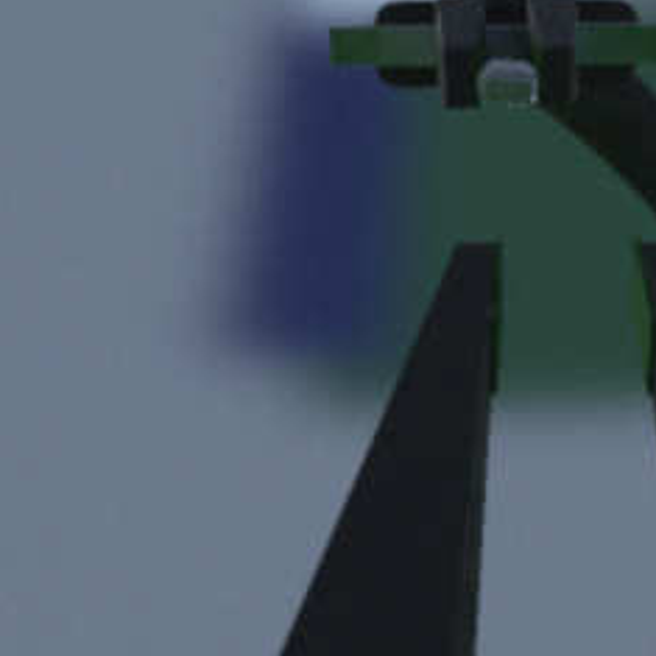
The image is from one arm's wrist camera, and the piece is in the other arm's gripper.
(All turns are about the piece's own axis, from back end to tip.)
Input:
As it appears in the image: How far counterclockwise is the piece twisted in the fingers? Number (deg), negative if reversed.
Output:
-6.0
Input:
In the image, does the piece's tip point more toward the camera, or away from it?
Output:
toward
